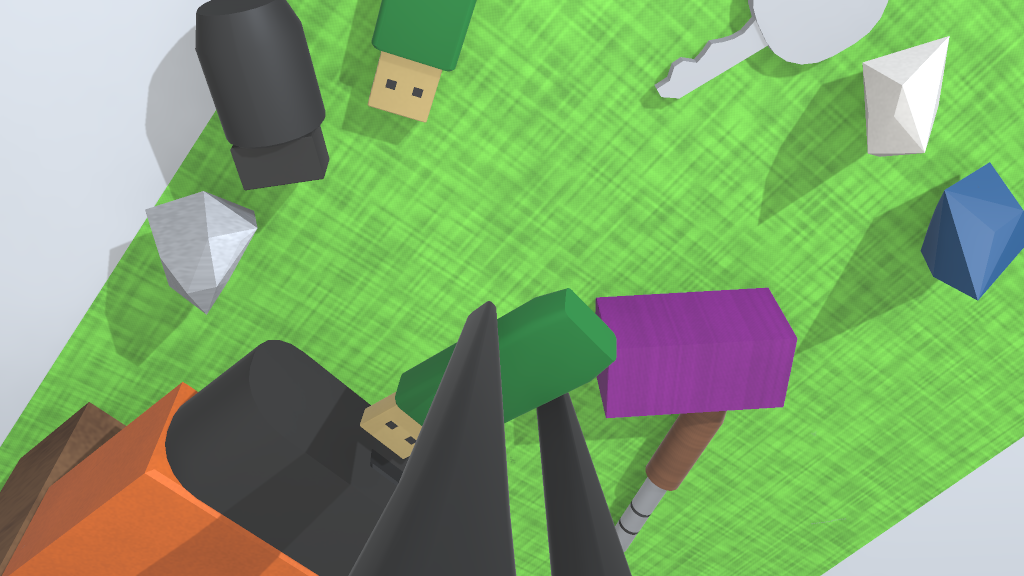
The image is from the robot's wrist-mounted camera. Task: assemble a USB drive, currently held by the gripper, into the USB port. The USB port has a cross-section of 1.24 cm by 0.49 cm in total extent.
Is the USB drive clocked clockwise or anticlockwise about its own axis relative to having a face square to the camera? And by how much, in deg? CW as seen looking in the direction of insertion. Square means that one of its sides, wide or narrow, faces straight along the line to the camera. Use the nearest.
Anticlockwise, 35°
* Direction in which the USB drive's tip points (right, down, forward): [-0.75, 0.44, 0.49]
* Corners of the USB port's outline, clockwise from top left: [371, 448], [413, 480], [413, 498], [369, 465]
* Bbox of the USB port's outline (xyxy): [369, 448, 413, 498]
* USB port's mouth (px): [392, 473]
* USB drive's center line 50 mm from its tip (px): [587, 326]
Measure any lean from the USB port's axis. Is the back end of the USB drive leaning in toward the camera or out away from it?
toward
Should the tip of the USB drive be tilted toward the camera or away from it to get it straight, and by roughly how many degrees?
Toward the camera, 11°
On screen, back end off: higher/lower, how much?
Lower, 5°
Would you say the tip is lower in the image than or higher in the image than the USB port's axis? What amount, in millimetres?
Higher, 7.3 mm
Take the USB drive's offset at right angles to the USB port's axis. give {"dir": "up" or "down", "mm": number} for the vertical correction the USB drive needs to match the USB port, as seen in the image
{"dir": "down", "mm": 7.3}
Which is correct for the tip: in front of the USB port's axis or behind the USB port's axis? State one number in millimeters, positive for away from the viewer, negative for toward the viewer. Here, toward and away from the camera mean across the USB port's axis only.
-4.5
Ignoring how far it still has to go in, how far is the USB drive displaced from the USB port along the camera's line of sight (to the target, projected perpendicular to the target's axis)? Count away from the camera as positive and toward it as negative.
-4.5 mm
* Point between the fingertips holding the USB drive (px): [515, 340]
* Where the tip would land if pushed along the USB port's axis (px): [362, 449]
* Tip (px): [383, 434]
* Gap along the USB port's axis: 5.8 mm
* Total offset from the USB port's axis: 8.6 mm
